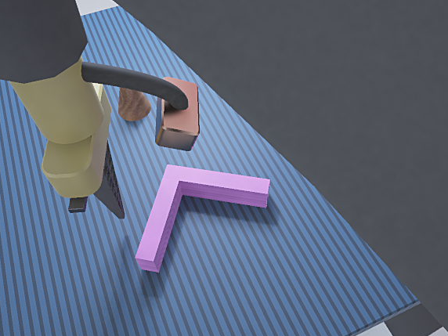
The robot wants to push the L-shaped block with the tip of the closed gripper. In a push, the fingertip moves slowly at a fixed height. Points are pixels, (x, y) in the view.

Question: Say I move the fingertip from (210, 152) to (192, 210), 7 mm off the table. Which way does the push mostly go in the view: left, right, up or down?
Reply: down

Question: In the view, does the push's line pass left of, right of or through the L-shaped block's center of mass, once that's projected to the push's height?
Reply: Through it

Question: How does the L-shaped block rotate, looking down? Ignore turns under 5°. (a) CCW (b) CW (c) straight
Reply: c
